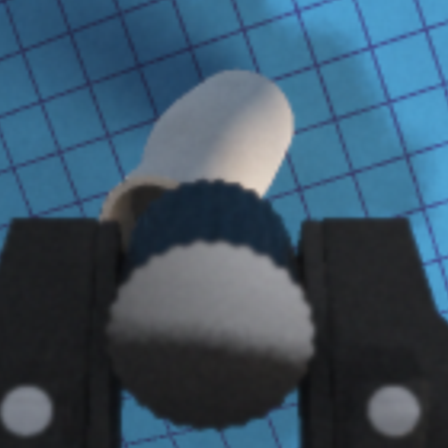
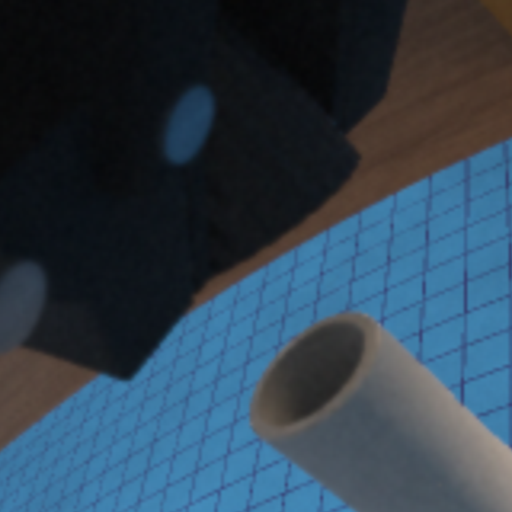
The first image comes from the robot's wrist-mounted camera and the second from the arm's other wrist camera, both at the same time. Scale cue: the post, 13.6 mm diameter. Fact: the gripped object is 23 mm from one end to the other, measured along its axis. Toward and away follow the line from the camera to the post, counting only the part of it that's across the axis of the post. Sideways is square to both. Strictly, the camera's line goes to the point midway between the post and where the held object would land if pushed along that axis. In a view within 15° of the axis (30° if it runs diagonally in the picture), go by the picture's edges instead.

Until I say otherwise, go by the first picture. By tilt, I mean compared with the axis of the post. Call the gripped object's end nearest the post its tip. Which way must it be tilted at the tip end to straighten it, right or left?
right

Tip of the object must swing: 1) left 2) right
2

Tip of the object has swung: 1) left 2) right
1

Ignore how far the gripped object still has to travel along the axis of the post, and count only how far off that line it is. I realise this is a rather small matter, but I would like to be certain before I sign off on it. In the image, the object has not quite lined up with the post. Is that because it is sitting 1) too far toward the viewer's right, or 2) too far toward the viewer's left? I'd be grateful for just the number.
1

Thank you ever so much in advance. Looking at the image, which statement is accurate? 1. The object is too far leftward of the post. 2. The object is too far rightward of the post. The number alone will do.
2
